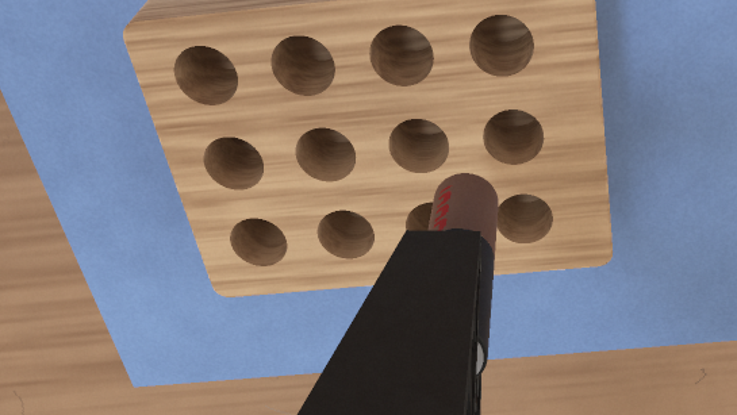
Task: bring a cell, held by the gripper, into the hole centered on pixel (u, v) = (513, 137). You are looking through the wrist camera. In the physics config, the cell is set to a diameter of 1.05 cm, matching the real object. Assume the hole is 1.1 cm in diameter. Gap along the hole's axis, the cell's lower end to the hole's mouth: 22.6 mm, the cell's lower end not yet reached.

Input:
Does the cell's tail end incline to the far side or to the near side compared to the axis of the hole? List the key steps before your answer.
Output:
If it were straight, the cell would be seen about 31° from end-on
It's seen about 27° from end-on
Its tail end leans 31 - 27 = 4° to the near side, so its tip points to the far side
Final answer: Near side
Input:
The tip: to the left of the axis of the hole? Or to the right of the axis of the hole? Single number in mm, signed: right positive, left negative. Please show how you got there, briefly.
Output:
Tip at (466, 201), hole at (513, 137)
Gap along the axis ≈ 22.6 mm
Pushed straight in, it lands at (473, 137)
Its miss has a component of 39.8 px left
Scale that way ≈ 5.57 px/mm
Offset = 39.8 / 5.57 = 7.1 mm
Final answer: -7.1
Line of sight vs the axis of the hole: 27 deg
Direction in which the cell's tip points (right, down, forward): [0.01, -0.55, 0.84]
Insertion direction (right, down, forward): [0.01, -0.61, 0.79]
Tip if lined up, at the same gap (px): (510, 201)
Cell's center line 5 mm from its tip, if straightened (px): (464, 217)
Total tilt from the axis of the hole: 4 deg
